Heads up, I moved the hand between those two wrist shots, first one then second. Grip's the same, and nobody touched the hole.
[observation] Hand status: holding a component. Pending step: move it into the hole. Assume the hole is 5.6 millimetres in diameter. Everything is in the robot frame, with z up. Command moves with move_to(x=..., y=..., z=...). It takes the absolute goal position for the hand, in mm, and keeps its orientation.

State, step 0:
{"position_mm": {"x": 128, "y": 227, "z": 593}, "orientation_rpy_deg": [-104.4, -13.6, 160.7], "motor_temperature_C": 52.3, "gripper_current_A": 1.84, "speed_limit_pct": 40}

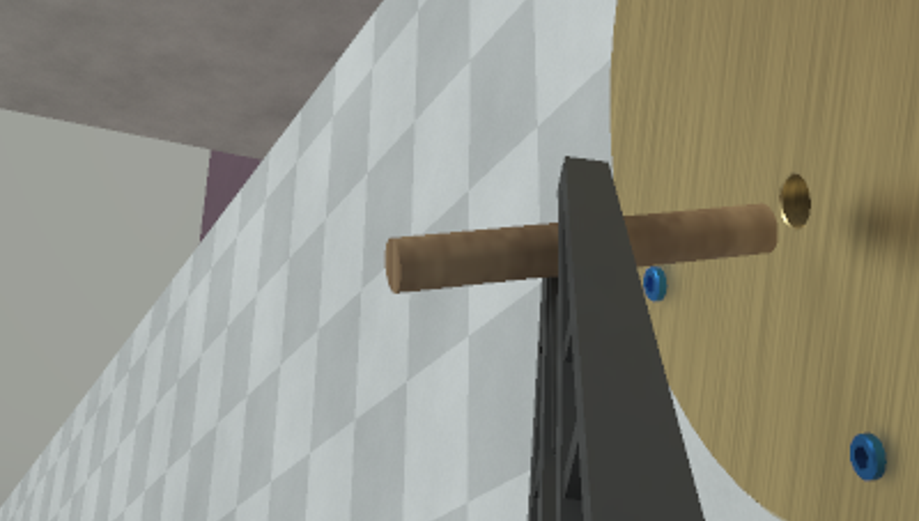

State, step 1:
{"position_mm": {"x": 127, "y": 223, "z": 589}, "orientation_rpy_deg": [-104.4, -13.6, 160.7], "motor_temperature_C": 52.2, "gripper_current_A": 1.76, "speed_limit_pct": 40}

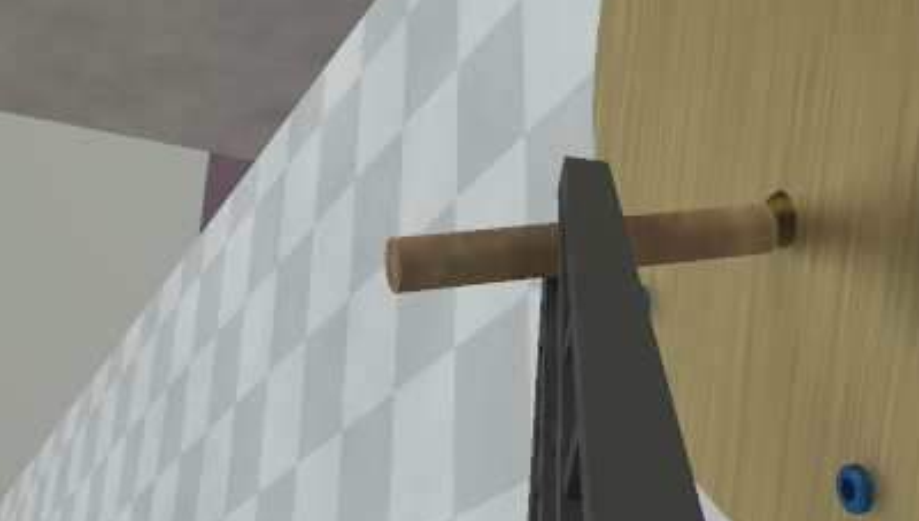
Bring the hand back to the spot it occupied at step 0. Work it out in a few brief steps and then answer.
Now at {"x": 127, "y": 223, "z": 589}
Move by {"x": 1, "y": 4, "z": 4}
x: 127 + 1 = 128
y: 223 + 4 = 227
z: 589 + 4 = 593
=> move_to(x=128, y=227, z=593)
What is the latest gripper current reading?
1.76 A
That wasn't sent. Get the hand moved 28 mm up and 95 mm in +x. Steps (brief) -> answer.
Now at {"x": 127, "y": 223, "z": 589}
Move by {"x": 95, "y": 0, "z": 28}
x: 127 + 95 = 222
y: 223 + 0 = 223
z: 589 + 28 = 617
=> move_to(x=222, y=223, z=617)
